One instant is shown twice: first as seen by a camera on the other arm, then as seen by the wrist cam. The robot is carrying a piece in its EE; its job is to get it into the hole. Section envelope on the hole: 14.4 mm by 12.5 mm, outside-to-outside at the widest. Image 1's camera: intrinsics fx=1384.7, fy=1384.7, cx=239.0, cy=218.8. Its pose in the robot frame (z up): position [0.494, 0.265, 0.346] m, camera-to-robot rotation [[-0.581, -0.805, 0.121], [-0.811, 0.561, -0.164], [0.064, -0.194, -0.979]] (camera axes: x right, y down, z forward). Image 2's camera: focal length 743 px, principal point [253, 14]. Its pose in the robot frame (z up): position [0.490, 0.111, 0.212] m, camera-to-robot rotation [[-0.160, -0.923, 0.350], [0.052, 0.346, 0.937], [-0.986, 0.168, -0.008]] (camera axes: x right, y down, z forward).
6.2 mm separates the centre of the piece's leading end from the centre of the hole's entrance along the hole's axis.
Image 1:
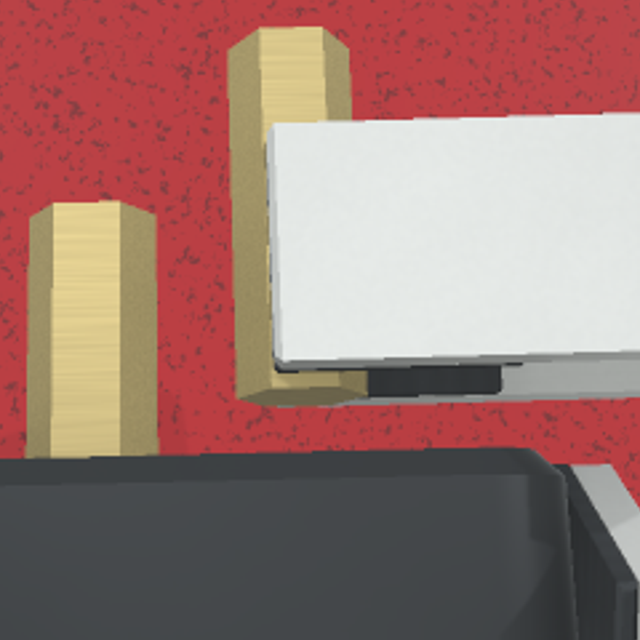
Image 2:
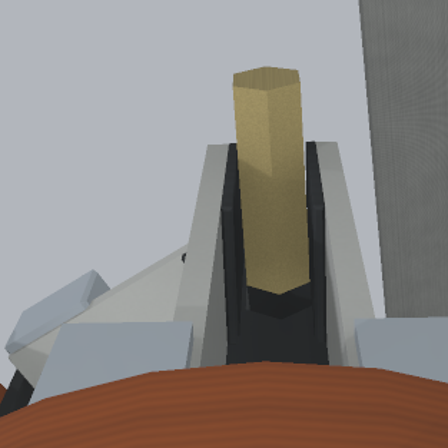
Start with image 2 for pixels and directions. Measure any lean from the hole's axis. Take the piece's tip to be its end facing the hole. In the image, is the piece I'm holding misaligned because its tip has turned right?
No
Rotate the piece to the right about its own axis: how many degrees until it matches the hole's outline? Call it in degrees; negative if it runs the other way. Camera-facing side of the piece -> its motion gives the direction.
-1
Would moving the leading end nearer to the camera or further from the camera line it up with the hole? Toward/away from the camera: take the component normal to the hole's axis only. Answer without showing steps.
Further
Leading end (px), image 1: [302, 397]
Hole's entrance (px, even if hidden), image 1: [273, 464]
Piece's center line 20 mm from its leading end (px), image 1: [294, 196]
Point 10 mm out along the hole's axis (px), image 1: [270, 358]
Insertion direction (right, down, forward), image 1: [0.02, 0.97, -0.25]
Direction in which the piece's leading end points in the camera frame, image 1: [0.03, 0.96, -0.29]
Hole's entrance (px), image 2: [280, 293]
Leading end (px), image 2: [278, 272]
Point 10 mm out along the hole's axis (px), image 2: [275, 244]
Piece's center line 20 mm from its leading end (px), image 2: [271, 167]
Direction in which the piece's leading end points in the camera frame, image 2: [0.06, 0.97, 0.24]
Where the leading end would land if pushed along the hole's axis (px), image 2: [281, 304]
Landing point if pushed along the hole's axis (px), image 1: [304, 463]
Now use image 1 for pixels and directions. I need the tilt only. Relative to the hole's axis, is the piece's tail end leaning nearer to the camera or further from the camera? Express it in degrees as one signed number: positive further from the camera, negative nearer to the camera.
3
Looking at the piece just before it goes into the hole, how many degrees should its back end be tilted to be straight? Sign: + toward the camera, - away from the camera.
+3°
